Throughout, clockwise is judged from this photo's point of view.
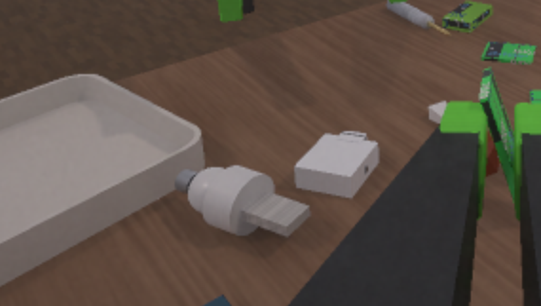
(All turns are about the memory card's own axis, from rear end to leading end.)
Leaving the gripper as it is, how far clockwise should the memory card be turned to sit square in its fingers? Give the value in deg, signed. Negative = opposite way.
20
